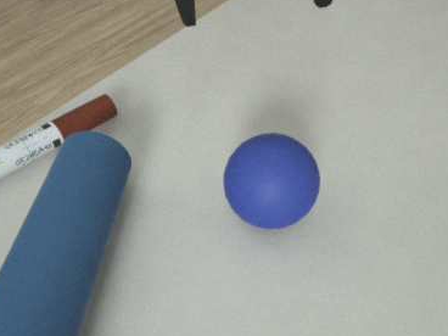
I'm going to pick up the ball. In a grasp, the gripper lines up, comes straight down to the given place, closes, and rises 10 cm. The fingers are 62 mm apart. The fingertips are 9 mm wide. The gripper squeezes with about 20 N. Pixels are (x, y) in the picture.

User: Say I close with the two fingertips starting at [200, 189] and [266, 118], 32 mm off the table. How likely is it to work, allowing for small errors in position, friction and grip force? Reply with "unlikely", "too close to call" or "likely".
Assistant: unlikely
